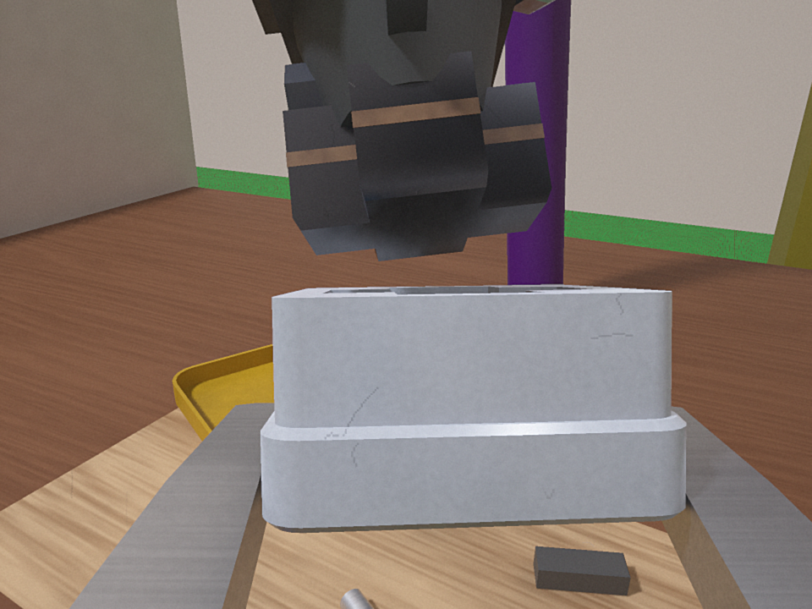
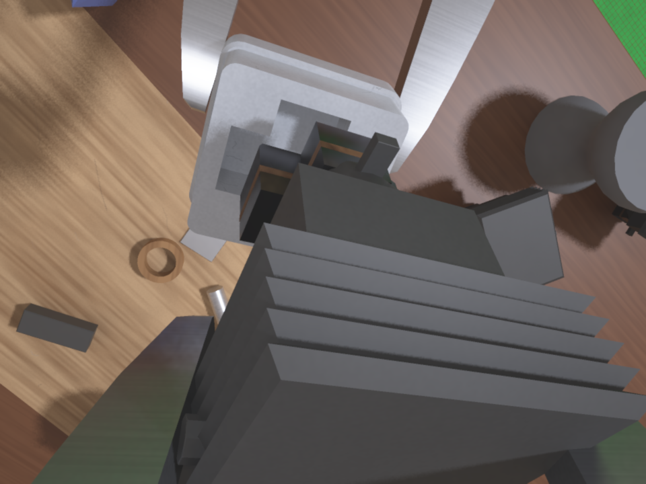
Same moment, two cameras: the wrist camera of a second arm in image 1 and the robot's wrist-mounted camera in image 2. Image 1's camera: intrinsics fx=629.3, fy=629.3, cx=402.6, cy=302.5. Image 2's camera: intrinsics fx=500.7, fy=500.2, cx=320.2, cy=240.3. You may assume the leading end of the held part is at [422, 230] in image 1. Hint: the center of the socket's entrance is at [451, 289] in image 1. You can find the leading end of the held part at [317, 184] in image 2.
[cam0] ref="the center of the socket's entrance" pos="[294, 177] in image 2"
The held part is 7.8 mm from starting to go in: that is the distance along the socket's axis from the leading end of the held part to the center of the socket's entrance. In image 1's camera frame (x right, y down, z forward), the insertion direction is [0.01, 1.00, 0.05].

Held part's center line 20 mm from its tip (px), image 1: [404, 88]
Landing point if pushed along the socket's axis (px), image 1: [423, 290]
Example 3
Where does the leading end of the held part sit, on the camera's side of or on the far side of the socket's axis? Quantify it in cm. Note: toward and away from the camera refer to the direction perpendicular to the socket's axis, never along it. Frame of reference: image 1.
0.37 cm to the camera's side
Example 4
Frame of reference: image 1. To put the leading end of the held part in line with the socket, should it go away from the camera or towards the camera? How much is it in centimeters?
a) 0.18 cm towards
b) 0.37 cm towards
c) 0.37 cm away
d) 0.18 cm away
c
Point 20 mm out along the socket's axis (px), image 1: [450, 141]
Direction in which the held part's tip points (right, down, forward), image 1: [0.12, 0.98, -0.15]
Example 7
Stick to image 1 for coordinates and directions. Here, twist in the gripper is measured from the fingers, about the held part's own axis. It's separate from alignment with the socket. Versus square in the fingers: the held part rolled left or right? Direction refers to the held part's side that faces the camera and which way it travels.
Left
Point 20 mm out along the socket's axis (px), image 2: [297, 220]
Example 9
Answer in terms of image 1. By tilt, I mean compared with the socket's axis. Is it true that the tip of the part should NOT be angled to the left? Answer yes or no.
no
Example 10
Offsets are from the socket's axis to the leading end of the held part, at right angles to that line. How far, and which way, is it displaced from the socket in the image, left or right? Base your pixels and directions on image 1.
3.8 mm left
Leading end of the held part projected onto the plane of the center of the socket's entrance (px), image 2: [315, 170]
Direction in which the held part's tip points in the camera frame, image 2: [-0.10, -0.71, 0.70]
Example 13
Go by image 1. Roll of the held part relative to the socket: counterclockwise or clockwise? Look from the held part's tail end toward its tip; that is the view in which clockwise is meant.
Clockwise
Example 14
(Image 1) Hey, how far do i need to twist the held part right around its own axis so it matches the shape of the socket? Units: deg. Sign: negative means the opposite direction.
2.7
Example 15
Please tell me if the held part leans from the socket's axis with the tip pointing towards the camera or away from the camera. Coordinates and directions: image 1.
Towards
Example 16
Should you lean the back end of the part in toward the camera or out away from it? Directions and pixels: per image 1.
toward
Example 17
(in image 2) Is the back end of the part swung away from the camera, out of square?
Yes
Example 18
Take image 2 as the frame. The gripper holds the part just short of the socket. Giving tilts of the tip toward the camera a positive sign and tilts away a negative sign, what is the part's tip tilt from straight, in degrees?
+12.9°
